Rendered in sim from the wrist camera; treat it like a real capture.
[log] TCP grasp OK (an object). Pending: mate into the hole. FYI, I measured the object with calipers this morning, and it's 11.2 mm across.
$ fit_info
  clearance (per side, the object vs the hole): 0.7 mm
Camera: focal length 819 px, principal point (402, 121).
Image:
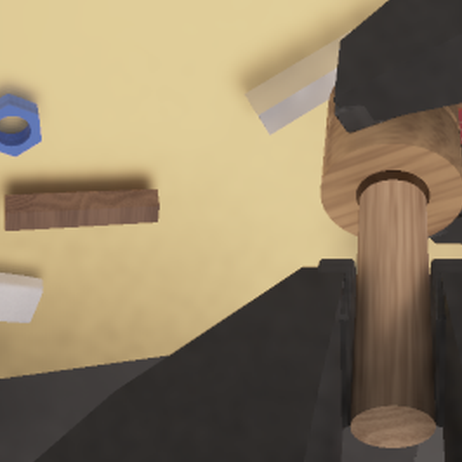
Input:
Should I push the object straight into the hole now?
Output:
Yes. It's lined up and straight, so guide it straight in.
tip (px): (392, 203)
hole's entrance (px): (392, 196)
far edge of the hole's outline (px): (392, 220)
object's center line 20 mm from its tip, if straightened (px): (393, 302)
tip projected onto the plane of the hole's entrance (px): (392, 196)
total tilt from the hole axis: 0°
